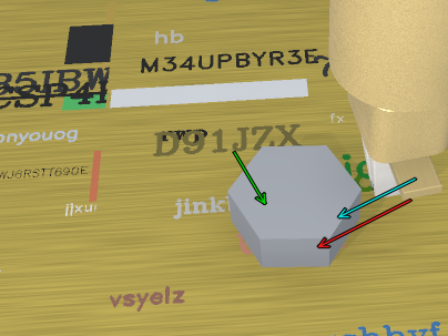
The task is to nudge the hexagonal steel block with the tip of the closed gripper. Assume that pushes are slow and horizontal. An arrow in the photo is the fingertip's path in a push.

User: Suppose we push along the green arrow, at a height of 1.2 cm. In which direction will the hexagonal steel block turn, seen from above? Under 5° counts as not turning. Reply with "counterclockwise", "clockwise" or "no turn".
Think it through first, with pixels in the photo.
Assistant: The push goes from (234, 152) to (264, 203).
In the photo, it goes mostly down.
The center of mass is at (295, 205).
The push's line passes left of the center of mass.
Pushing down, left of the center of mass, turns it counterclockwise.
Answer: counterclockwise
